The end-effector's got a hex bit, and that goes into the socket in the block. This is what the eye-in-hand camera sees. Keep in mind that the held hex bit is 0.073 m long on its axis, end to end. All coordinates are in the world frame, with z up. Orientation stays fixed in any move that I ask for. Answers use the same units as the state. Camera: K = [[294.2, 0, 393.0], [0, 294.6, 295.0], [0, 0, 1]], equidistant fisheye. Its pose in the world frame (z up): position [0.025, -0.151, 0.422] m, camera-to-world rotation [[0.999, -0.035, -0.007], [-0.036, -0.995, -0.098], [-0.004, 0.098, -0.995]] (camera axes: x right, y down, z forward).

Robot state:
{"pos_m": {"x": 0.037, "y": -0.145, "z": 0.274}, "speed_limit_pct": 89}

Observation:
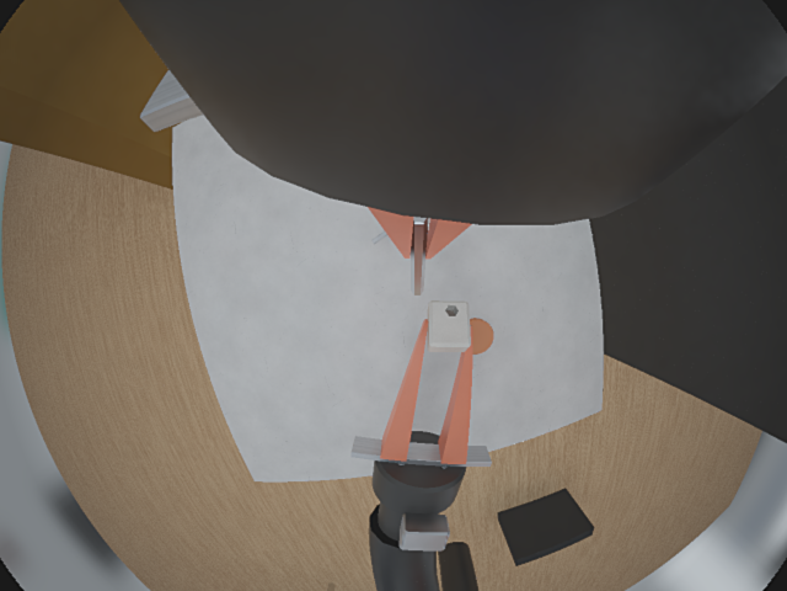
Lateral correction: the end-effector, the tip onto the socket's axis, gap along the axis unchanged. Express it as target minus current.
{"x": 0.021, "y": -0.012, "z": 0.007}
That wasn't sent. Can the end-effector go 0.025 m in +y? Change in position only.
{"x": 0.000, "y": 0.025, "z": 0.000}
